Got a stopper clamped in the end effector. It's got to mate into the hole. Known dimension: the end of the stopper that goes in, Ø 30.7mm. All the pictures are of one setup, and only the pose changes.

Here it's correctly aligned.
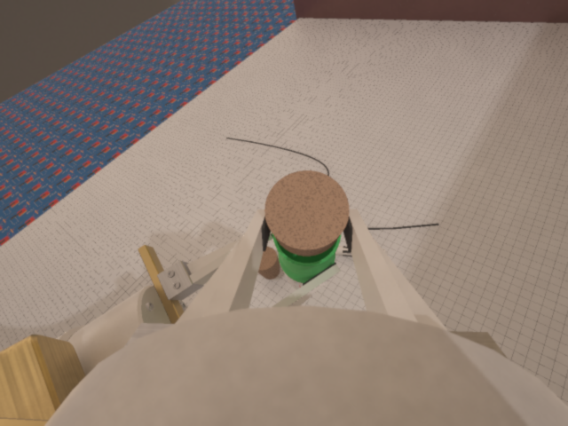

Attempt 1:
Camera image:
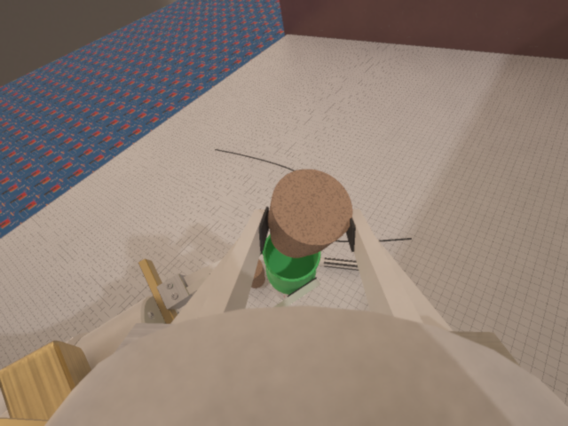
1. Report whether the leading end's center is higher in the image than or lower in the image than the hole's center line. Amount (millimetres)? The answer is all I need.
Higher, 2.4 mm
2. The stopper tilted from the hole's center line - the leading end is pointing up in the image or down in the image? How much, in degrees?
Down, 3.5 degrees
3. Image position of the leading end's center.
(294, 233)
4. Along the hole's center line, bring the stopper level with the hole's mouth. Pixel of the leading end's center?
(293, 247)
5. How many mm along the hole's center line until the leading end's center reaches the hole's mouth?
Can't tell exactly when looking along the axis: about 24 to 42 mm. A look from the side would help.
